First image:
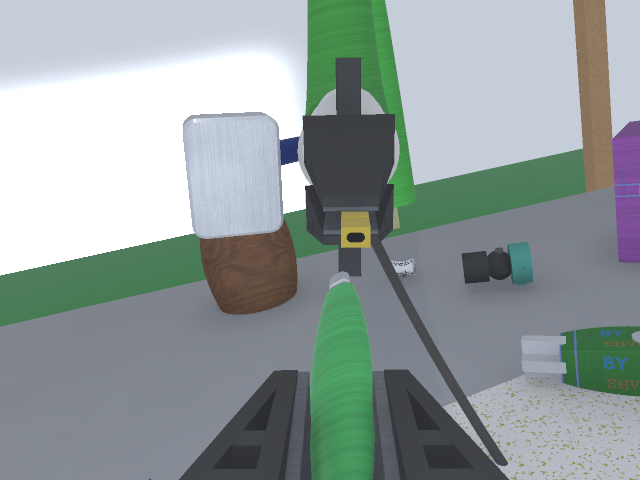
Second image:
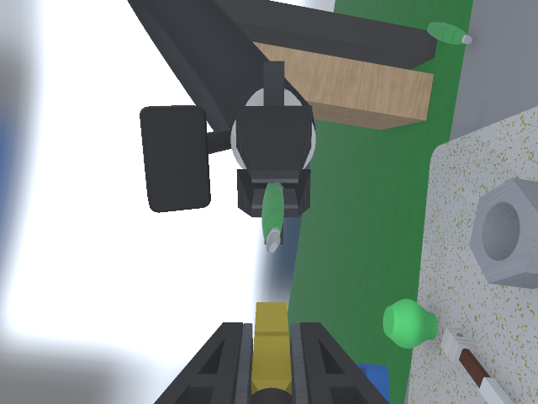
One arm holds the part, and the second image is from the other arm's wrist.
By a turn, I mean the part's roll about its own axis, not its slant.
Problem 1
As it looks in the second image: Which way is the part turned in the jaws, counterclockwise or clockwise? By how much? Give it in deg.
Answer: 29° clockwise
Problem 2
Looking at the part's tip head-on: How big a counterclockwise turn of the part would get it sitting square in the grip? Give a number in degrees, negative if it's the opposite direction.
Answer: 29
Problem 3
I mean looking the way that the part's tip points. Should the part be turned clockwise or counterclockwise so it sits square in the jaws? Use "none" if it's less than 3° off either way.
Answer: clockwise
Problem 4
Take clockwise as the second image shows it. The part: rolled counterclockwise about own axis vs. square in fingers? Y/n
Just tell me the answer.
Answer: no
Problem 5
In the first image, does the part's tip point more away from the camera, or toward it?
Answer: away
